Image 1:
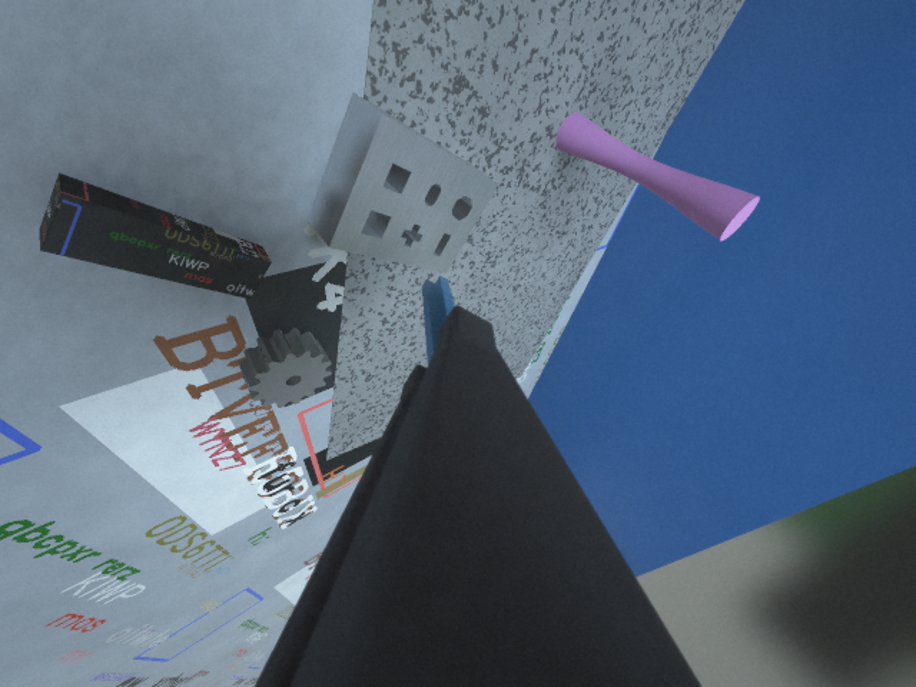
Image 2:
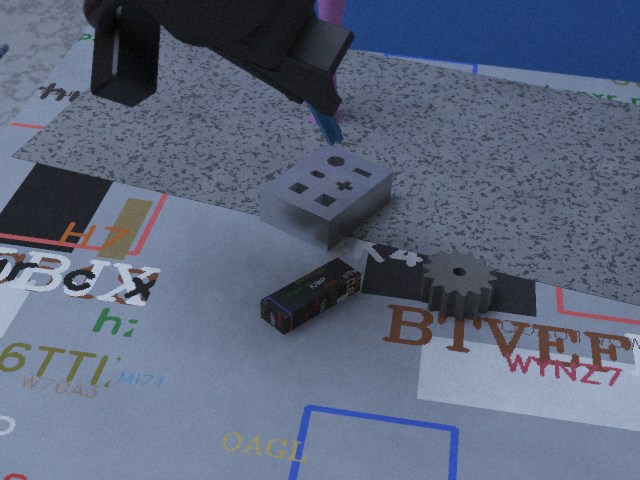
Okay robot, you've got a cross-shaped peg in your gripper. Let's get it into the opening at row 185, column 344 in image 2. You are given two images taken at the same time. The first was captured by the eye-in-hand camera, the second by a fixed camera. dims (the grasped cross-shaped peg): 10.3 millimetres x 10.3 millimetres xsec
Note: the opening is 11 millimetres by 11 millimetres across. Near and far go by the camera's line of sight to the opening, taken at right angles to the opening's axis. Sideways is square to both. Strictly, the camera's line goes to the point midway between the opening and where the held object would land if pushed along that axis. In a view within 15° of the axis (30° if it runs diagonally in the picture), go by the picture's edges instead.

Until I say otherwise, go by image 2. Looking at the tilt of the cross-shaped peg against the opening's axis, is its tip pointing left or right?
Right
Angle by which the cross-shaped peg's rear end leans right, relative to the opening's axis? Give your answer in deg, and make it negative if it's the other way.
-16
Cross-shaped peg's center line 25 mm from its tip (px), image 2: [323, 115]
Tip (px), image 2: [334, 137]
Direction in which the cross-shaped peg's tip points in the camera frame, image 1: [-0.11, -0.56, 0.82]
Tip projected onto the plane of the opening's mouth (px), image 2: [330, 198]
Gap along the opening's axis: 41.9 mm
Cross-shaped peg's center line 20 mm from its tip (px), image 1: [440, 317]
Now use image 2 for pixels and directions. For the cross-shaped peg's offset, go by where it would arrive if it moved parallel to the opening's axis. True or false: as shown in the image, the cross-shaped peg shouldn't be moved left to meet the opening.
True
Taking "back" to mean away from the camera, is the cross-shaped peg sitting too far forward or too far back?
too far forward
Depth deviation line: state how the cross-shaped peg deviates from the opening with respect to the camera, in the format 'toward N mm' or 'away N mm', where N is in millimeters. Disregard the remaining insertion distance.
toward 14.5 mm
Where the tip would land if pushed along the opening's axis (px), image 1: [381, 230]
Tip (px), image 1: [436, 289]
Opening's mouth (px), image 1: [412, 236]
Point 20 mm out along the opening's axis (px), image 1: [436, 260]
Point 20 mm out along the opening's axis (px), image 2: [346, 157]
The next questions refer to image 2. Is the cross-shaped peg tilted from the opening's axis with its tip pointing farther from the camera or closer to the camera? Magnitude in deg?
Farther, 30 degrees
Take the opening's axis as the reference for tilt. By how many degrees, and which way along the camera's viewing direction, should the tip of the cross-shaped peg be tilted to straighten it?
30° toward the camera
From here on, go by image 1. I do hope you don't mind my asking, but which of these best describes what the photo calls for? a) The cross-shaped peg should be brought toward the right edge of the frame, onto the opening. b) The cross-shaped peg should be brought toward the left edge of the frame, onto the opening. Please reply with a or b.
a
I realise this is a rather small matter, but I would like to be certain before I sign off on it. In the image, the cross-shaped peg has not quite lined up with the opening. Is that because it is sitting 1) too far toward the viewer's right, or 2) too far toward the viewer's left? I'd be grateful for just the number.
2
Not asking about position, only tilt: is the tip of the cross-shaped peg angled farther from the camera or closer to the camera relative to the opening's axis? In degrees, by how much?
Farther, 31 degrees
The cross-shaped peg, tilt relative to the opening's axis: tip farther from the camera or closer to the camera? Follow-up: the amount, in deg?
Farther, 31 degrees
